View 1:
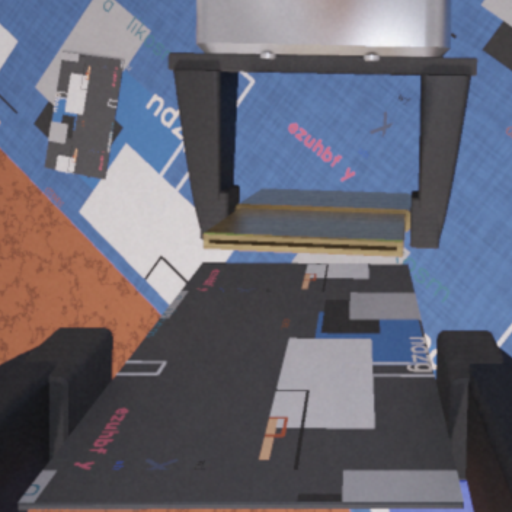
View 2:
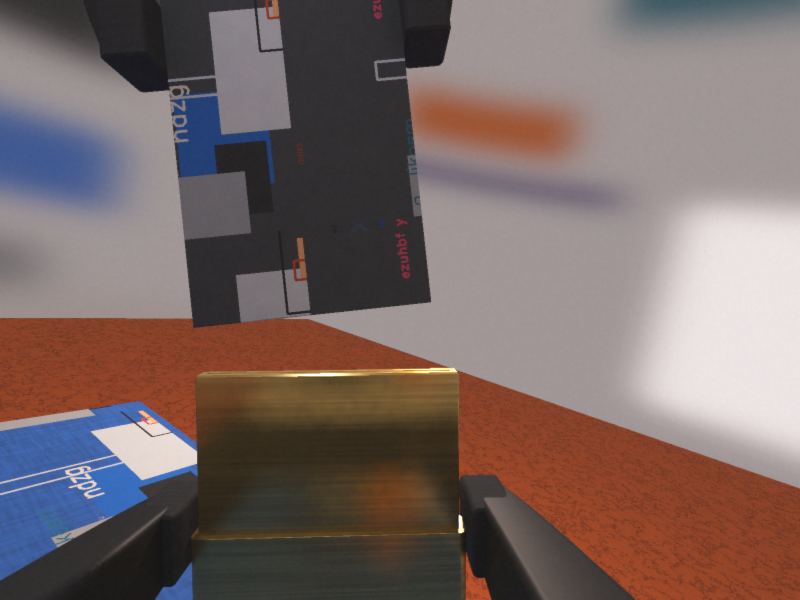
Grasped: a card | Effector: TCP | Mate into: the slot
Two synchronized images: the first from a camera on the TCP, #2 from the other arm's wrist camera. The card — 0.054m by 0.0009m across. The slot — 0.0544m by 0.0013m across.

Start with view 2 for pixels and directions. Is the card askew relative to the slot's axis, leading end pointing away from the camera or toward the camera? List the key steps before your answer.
Leading end at (313, 314)
50 mm back along its center line: (290, 98)
If it were straight, that would be at (310, 92)
The difference has a component of 5.9 px away from the camera
At about 2.02 px/mm, that's 5.9 / 2.02 = 2.9 mm
Its back end leans asin(2.9 / 50) = 3° that way, so its leading end points toward the camera
So: toward
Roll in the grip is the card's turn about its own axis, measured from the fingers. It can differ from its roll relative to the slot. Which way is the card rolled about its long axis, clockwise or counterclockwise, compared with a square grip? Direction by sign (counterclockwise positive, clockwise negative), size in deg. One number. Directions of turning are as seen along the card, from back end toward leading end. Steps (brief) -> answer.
Across its leading end, its midline runs from (200, 327) to (425, 302)
Square in the fingers, that would run from (200, 327) to (425, 302)
So it's rolled about 0°
So: 0
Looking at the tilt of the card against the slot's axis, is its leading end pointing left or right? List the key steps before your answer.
Leading end at (313, 314)
50 mm back along its center line: (290, 98)
If it were straight, that would be at (310, 92)
The difference has a component of 20.4 px left
At about 4.54 px/mm, that's 20.4 / 4.54 = 4.5 mm
Its back end leans asin(4.5 / 50) = 5° that way, so its leading end points right
So: right
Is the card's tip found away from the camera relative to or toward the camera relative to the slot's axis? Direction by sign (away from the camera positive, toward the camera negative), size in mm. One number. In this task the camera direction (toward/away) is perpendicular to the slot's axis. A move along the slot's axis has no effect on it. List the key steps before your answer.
View 2: leading end at (313, 314), slot at (329, 371)
View 1: leading end at (306, 264), slot at (301, 245)
Let g be the gap along the axis, d the offset away from view 2's camera, and s the offset to the right in view 2
s ≈ -3.4 mm
In view 2 it looks 12.9 mm out along the axis: 0.98 g + 0.2 d = 12.9
In view 1 it looks 3.9 mm across the axis (right is positive): 0.69 d - 0.72 s = 3.9
Solving: g = 12.7 mm, d = 2.1 mm
So: +2.1
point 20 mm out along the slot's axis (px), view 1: (286, 266)
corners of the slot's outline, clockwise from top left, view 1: (211, 239), (393, 246), (393, 251), (211, 243)
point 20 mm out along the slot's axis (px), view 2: (328, 283)
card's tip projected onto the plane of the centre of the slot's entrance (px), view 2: (314, 370)
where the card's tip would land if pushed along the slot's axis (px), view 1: (314, 251)
